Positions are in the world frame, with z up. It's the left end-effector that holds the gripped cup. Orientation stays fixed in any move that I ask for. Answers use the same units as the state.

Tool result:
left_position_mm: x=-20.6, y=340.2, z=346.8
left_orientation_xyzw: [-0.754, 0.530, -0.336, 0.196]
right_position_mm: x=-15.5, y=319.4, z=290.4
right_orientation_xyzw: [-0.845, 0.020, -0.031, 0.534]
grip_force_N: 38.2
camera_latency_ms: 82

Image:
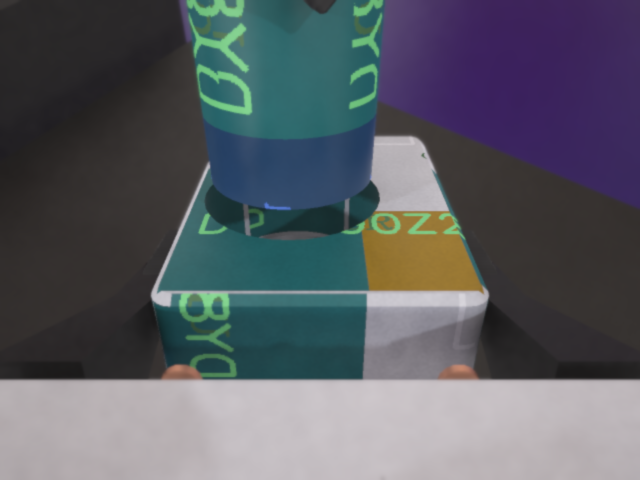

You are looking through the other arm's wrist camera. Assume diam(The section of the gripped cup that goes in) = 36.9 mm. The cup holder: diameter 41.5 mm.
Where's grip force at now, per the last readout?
38.2 N
